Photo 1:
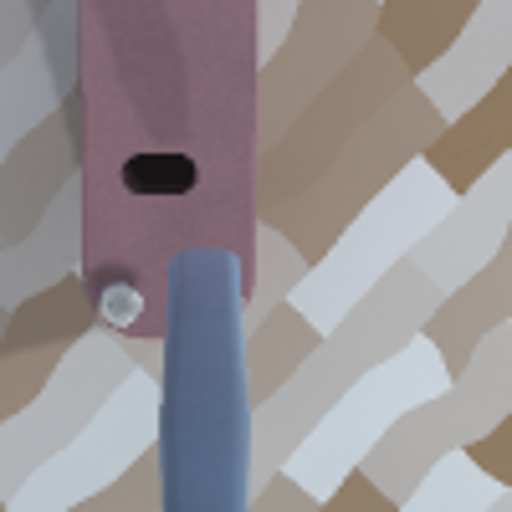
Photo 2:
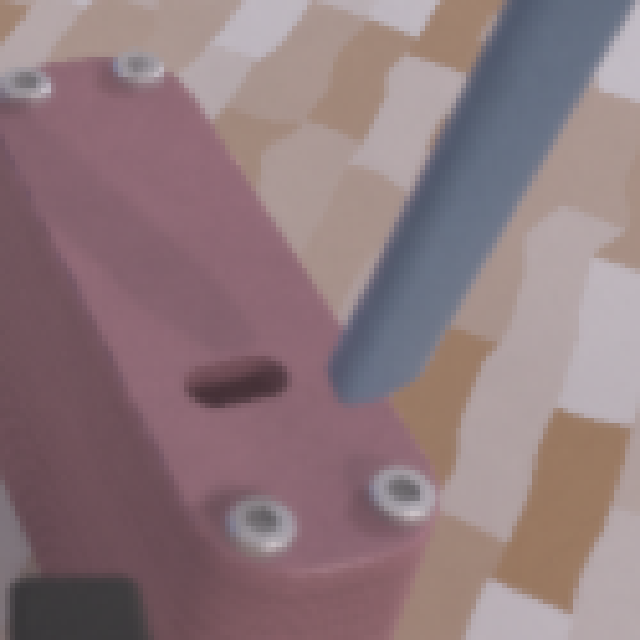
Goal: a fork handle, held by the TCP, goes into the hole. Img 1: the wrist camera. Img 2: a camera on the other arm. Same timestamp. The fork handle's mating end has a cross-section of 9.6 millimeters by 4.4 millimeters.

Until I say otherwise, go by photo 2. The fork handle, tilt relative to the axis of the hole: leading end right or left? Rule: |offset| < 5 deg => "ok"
left
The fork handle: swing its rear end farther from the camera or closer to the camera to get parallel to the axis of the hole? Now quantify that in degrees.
farther, 9 deg
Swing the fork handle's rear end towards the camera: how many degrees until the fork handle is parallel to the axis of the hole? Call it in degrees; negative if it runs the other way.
-9
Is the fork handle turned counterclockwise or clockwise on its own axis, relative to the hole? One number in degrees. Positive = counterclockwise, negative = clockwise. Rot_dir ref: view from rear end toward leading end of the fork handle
0
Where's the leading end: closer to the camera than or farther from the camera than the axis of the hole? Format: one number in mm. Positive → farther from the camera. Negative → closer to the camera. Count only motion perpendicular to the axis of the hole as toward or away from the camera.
-5.6
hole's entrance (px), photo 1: (159, 174)
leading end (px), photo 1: (204, 257)
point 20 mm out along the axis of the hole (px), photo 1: (154, 179)
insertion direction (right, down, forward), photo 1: [0.01, -0.15, 0.99]
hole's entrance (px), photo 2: (236, 381)
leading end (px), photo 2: (362, 390)
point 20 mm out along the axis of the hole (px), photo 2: (269, 227)
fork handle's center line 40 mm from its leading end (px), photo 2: (521, 93)
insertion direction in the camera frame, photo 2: [-0.03, 0.69, 0.72]
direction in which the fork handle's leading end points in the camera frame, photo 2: [-0.10, 0.54, 0.84]
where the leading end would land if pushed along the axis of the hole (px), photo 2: (345, 449)
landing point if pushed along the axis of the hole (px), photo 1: (205, 252)
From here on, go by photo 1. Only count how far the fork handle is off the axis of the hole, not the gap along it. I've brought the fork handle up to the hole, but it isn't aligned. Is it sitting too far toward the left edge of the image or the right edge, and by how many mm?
The right edge, 6.6 mm
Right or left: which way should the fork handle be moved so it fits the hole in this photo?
left
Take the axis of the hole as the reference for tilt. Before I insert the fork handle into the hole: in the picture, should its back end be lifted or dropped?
Lifted
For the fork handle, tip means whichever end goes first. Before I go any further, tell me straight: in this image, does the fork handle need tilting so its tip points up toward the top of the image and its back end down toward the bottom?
No
